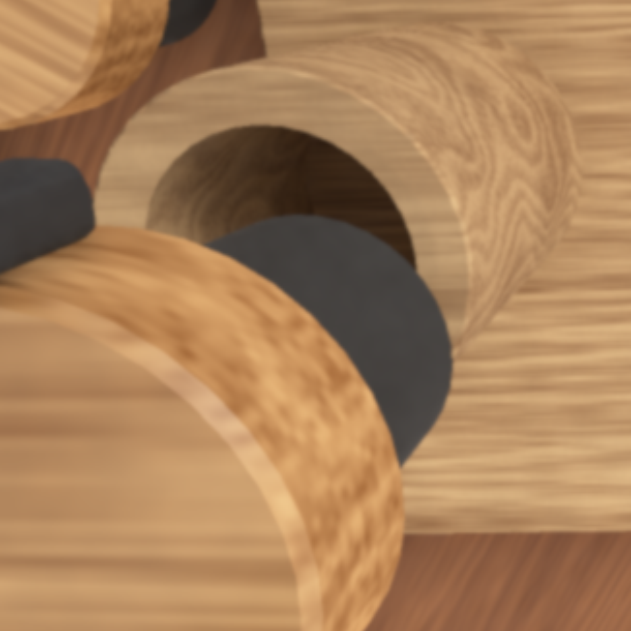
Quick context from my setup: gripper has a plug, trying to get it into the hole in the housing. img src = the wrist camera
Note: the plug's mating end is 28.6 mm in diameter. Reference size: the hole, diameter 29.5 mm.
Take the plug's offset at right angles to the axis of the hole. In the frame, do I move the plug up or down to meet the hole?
up
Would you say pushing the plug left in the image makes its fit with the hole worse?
No
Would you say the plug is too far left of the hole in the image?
No
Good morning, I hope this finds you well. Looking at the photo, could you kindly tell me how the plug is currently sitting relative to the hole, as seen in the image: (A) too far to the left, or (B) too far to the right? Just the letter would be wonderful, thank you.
B
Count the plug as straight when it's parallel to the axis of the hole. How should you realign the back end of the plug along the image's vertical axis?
Tilt it up
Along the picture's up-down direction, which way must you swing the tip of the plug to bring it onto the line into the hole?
Downward
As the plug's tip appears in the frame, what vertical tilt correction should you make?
Tip tilted down
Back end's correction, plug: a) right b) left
a
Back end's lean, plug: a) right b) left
b
